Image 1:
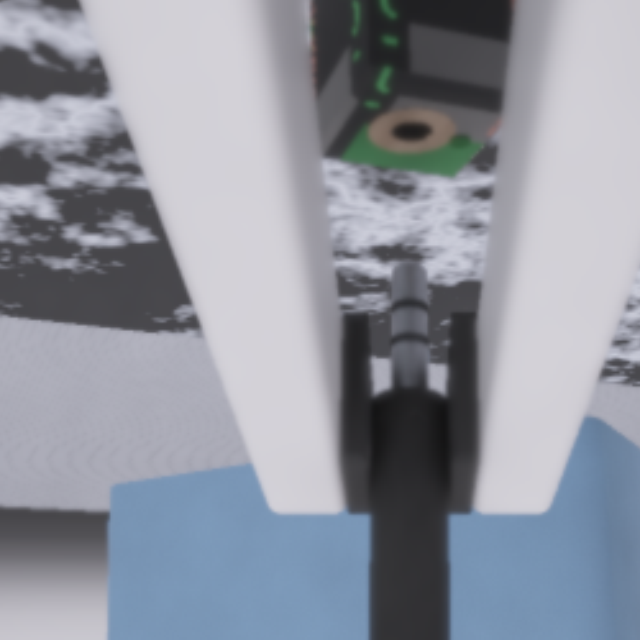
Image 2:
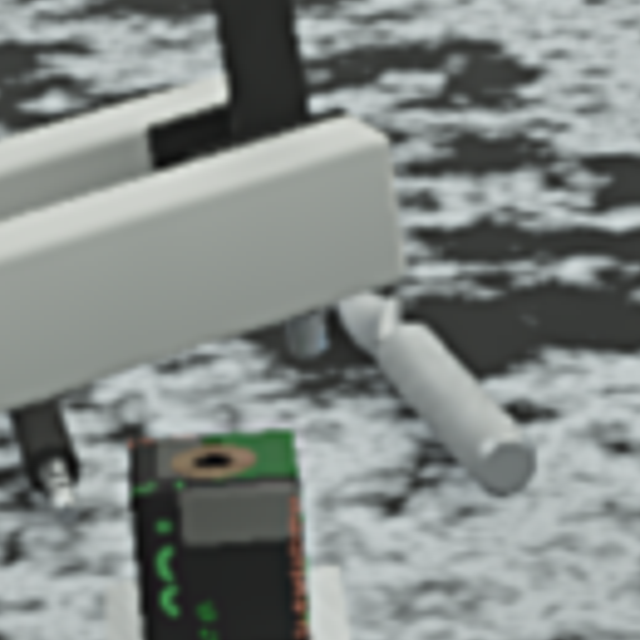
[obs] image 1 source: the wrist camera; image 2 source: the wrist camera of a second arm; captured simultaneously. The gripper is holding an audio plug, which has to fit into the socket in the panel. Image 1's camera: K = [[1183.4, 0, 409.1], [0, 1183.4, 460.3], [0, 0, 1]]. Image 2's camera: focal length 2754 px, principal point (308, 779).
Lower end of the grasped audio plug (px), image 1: (409, 267)
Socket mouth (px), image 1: (412, 131)
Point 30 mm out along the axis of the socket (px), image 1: (424, 455)
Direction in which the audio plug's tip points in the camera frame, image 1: [0.00, -0.94, 0.34]
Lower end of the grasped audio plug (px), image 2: (309, 351)
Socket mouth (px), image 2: (213, 461)
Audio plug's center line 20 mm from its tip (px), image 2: (275, 147)
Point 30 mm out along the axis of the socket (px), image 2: (188, 145)
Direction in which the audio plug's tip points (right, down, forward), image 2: [0.15, 0.83, 0.54]
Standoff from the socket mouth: 0.009 m
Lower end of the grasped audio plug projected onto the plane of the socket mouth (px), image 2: (314, 441)
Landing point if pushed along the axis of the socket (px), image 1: (406, 182)

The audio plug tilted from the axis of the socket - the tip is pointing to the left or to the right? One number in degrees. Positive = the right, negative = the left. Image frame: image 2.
5

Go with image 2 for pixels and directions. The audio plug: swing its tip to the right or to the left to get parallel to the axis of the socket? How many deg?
Left, 5°

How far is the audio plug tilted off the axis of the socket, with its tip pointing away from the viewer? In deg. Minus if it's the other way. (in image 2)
4

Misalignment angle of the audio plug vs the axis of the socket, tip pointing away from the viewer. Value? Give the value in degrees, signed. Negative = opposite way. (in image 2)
4

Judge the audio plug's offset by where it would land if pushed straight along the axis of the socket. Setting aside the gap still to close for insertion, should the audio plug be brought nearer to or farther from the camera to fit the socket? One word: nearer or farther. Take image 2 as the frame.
nearer

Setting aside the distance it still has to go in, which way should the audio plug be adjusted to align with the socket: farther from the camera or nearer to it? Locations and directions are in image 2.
Nearer
